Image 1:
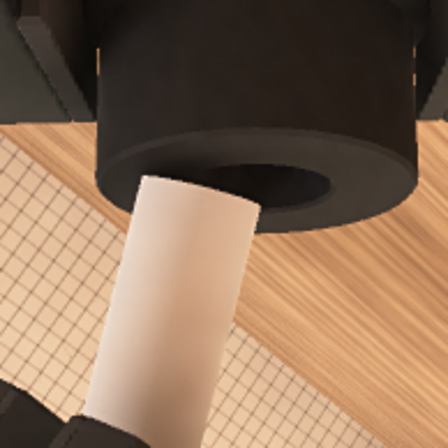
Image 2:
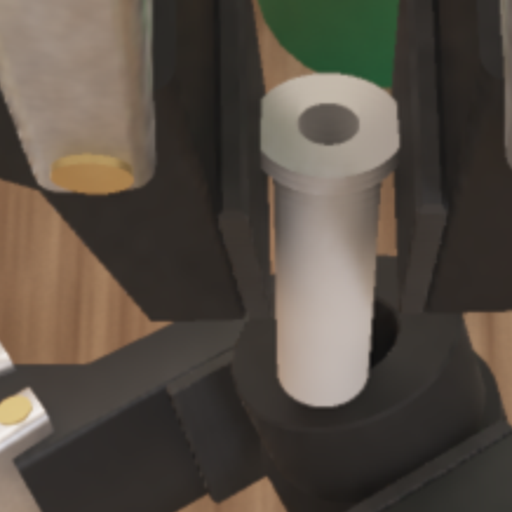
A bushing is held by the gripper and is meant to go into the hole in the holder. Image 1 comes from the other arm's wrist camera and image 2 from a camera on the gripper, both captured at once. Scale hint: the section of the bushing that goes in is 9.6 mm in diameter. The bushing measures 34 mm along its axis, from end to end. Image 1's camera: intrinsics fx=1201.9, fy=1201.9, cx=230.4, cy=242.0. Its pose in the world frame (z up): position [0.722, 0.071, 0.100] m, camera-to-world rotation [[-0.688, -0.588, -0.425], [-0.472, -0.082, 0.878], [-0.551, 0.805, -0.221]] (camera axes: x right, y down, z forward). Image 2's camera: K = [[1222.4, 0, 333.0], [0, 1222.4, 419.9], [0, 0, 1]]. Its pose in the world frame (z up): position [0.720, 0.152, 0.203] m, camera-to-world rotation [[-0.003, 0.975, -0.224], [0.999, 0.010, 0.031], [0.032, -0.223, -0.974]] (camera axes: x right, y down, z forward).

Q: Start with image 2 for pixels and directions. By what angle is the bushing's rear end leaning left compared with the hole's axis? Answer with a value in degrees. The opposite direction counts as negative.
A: -15
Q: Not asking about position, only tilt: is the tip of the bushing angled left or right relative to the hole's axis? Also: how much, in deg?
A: 15 degrees left
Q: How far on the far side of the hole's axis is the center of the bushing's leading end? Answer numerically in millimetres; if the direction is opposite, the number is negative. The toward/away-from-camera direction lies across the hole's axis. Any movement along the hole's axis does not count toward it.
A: -5.4
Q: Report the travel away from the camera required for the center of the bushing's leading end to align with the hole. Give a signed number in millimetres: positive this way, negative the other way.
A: 5.4
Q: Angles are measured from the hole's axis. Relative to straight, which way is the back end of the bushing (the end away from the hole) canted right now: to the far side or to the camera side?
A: Camera side
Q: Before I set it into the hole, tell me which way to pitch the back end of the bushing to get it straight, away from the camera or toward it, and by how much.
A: Away from the camera by 11°
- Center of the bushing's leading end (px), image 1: (201, 192)
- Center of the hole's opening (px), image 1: (256, 190)
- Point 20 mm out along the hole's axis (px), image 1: (257, 433)
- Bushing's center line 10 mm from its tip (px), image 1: (170, 315)
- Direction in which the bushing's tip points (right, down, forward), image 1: [0.24, -0.97, 0.05]
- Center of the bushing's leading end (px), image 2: (322, 370)
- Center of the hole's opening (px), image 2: (343, 336)
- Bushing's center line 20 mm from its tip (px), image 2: (325, 238)
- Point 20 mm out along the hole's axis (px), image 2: (285, 199)
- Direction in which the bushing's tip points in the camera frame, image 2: [-0.02, 0.58, 0.82]
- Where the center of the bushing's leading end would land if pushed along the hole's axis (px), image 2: (327, 380)
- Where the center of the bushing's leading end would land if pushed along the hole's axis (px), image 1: (201, 171)
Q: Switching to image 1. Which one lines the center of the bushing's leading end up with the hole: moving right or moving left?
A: Right
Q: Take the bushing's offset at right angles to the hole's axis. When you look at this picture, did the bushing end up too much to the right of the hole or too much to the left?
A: left
